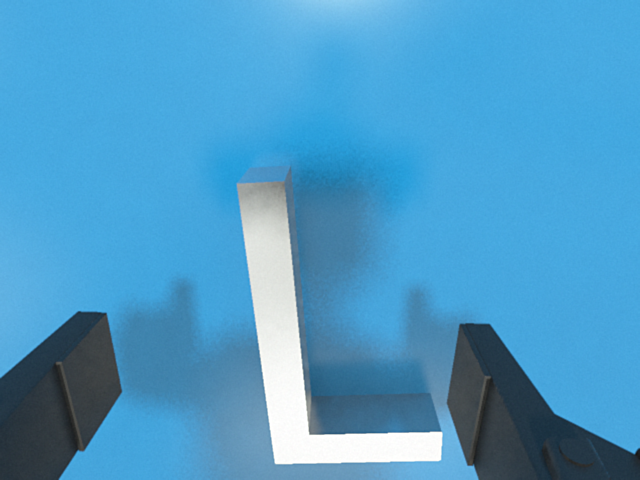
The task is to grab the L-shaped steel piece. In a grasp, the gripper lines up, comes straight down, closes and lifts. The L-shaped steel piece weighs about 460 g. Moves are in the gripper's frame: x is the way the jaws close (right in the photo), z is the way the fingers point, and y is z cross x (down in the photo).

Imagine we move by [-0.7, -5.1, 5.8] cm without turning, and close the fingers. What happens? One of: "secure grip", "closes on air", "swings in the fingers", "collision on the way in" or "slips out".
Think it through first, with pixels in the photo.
Open fingertips: [152, 109] and [405, 114]
Their height above the table: 1.1 cm
Way in: clear.
Between the pads: nothing. They close 0.8 cm to the side of it.
Answer: closes on air

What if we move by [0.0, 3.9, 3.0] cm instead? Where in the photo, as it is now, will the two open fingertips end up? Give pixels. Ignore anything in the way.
[175, 393] and [414, 401]

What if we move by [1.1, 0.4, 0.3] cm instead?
[165, 362] and [491, 372]

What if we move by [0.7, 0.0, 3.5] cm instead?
[188, 285] and [446, 293]

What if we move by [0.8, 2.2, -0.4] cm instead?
[151, 437] and [475, 449]

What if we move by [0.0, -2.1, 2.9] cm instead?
[151, 230] and [436, 237]

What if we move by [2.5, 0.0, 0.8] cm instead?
[224, 338] and [543, 348]
